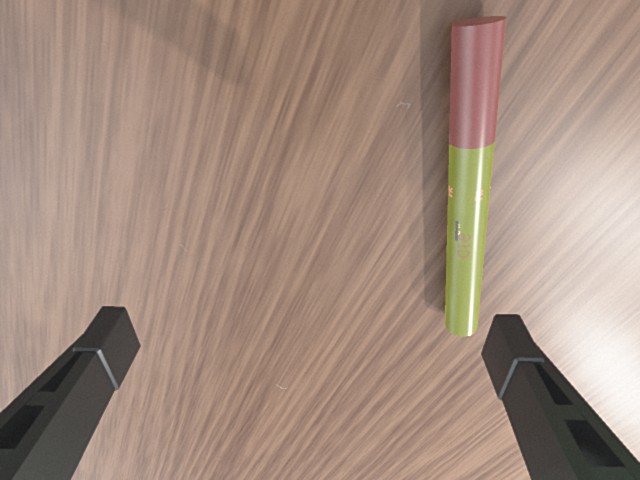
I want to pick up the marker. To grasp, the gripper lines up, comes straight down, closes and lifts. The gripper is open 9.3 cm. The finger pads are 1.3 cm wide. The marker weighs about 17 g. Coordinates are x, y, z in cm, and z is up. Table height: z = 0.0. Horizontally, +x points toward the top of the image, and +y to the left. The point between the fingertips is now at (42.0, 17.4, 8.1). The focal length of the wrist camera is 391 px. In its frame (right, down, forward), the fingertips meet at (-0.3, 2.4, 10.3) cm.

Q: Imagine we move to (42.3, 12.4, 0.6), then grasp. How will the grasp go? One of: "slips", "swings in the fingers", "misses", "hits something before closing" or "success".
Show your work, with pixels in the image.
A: Open fingertips: (324, 190) and (550, 193)
Their height above the table: 0.6 cm
Way in: clear.
The fingers overlap it by 1.0 cm from their tips.
Width at the pads: 1.7 cm
Once gripped, the pads press on it head-on.
Weight: about 17 g
Center of mass: (467, 208), 0.7 cm horizontally from the middle of where it's gripped
The pads can hold that.
Answer: success

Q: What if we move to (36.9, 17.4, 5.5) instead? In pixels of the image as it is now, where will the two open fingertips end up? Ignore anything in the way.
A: (196, 366) and (433, 372)

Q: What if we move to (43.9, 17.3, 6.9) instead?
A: (136, 240) and (491, 245)
